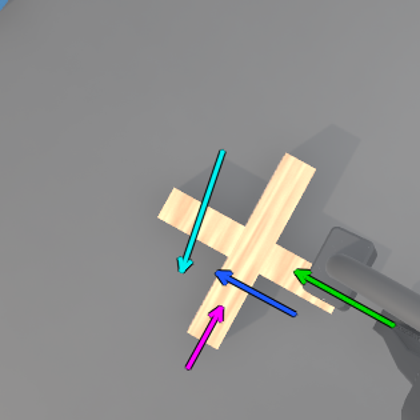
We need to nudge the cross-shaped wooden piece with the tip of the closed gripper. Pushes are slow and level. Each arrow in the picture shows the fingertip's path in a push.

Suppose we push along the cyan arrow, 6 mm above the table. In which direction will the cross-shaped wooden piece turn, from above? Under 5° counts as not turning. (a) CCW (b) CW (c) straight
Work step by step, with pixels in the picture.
The push goes from (222, 151) to (181, 270).
In the picture, it goes mostly down.
The center of mass is at (251, 250).
The push's line passes left of the center of mass.
Pushing down, left of the center of mass, turns it counterclockwise.
Answer: a
